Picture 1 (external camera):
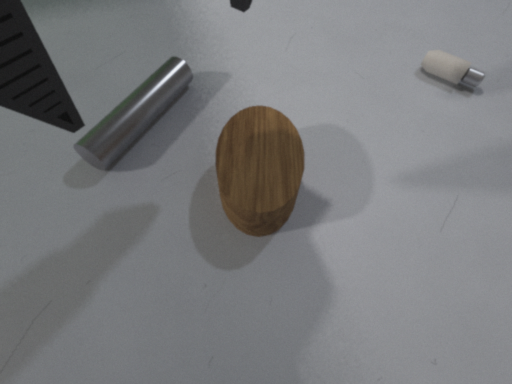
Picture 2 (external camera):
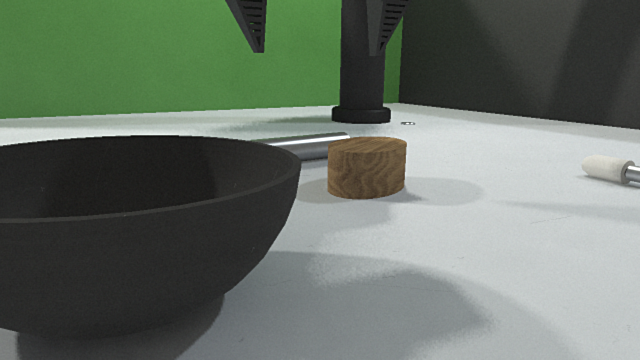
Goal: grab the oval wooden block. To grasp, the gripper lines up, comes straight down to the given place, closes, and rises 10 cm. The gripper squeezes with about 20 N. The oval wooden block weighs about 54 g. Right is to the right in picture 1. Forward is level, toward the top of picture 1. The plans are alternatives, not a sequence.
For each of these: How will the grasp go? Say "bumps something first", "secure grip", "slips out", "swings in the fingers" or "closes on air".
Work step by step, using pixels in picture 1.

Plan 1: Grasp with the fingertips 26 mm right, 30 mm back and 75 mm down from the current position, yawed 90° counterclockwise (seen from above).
Open fingertips: (179, 173) and (305, 257)
Their height above the table: 15 mm
Way in: clear.
The fingers overlap it by 15 mm from their tips.
They meet a corner or a slope.
That's too steep for friction to hold.
Answer: slips out

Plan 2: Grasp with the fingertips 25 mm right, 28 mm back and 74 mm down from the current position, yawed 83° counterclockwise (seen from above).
Open fingertips: (184, 165) and (297, 261)
Their height above the table: 16 mm
Way in: clear.
The fingers overlap it by 15 mm from their tips.
They meet a corner or a slope.
That's too steep for friction to hold.
Answer: slips out

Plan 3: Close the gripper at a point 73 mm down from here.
Open fingertips: (141, 219) and (239, 123)
Their height above the table: 17 mm
Way in: a finger hits the oval wooden block at (247, 108).
Answer: bumps something first
